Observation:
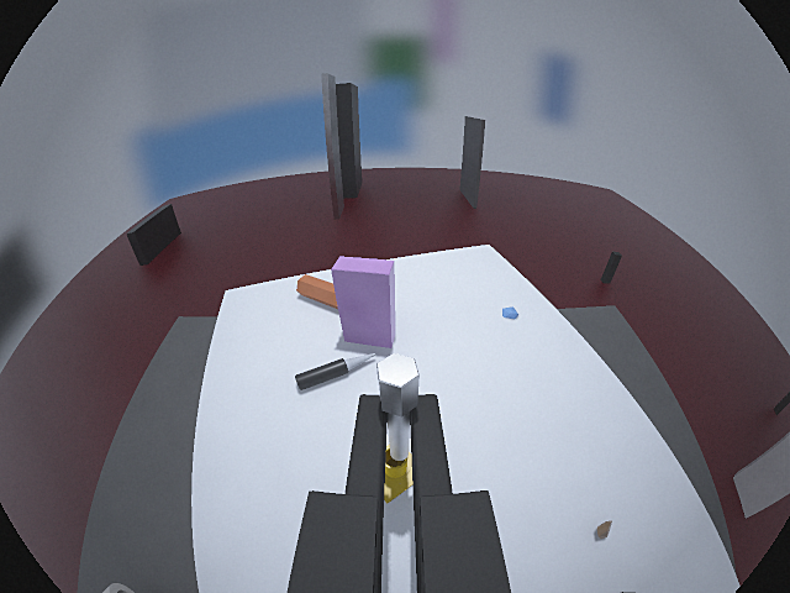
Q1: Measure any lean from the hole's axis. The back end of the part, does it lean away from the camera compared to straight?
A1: Yes
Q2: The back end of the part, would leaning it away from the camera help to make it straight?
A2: No
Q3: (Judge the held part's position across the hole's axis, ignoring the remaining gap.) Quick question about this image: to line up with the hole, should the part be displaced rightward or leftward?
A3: It should be displaced leftward.
